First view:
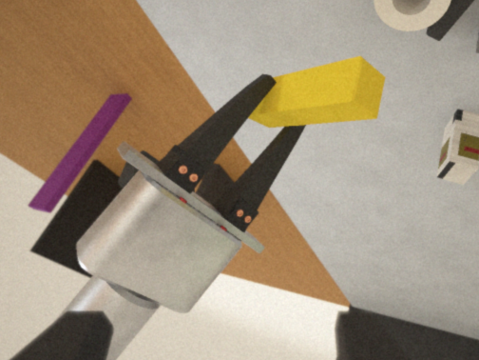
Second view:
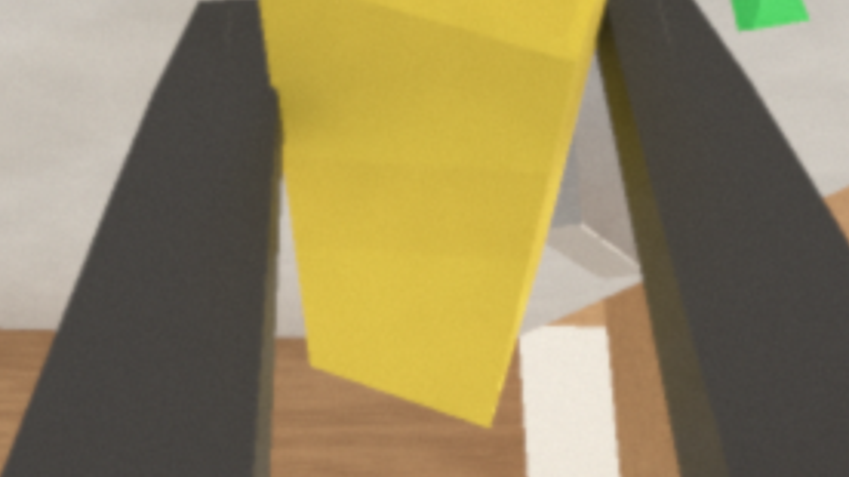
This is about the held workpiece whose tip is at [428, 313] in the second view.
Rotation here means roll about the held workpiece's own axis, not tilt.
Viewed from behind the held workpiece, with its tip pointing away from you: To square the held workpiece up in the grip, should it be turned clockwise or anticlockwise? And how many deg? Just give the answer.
Anticlockwise, 21°
